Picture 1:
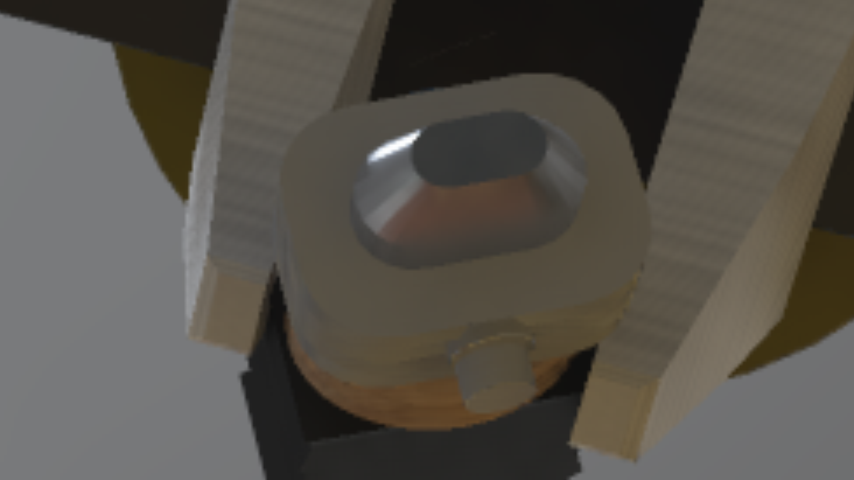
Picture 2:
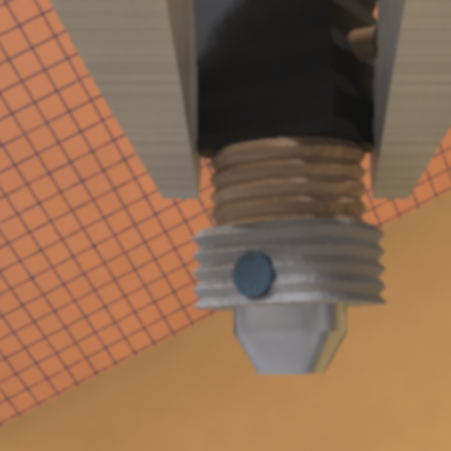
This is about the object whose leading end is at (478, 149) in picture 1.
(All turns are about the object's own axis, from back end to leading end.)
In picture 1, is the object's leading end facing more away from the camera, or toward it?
Toward
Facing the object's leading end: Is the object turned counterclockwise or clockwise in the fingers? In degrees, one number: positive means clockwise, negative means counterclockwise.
-29
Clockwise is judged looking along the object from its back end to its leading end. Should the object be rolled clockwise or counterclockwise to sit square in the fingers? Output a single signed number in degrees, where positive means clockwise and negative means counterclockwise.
-29
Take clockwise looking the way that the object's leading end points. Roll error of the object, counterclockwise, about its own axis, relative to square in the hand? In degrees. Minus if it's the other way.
-29
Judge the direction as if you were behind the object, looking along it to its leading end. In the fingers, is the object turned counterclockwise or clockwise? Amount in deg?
29° clockwise
